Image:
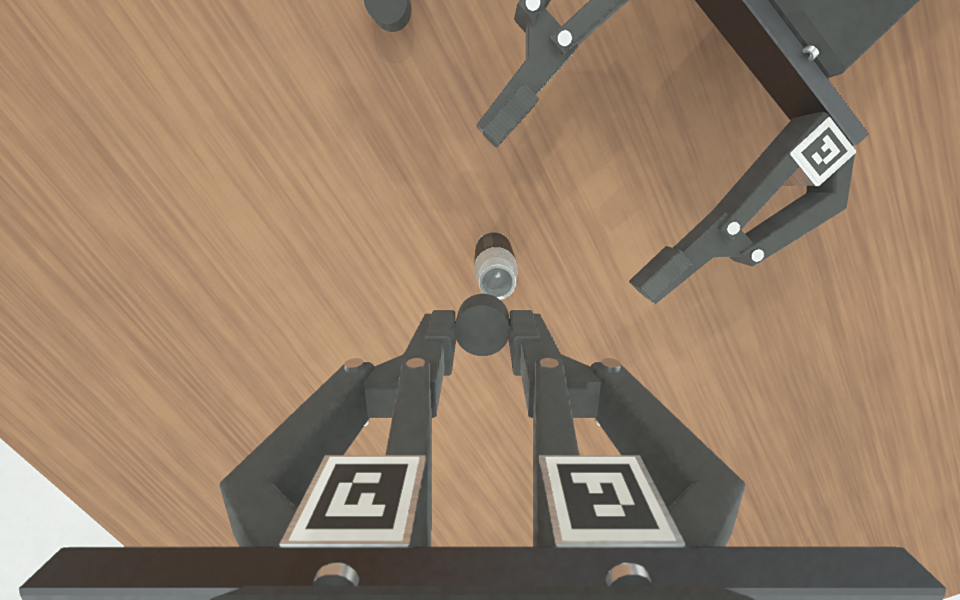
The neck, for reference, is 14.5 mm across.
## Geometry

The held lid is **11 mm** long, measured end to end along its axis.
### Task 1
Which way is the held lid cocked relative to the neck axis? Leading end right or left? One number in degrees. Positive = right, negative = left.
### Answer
2
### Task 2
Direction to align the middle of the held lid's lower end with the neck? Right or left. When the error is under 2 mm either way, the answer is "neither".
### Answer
Right
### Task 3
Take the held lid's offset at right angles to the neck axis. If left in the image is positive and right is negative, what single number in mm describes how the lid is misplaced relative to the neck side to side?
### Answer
+6.0 mm
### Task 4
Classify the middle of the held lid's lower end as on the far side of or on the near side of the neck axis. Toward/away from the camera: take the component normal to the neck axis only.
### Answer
Far side
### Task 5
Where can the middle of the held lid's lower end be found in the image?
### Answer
(483, 317)
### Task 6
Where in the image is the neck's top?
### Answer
(497, 282)
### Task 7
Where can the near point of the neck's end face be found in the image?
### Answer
(496, 264)
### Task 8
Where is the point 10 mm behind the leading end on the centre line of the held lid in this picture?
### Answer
(482, 329)
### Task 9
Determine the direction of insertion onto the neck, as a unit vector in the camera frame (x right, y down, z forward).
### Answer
[0.00, -0.32, 0.95]
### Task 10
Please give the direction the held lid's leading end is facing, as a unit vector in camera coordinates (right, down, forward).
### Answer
[0.04, -0.34, 0.94]
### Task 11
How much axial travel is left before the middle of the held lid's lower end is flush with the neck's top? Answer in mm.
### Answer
17.2 mm
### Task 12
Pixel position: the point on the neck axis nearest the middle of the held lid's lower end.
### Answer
(499, 297)
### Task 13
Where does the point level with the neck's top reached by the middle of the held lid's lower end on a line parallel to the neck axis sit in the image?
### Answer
(483, 300)
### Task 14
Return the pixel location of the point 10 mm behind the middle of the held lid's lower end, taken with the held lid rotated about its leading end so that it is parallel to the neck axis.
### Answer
(483, 329)
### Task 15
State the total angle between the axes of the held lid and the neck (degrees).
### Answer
2 deg
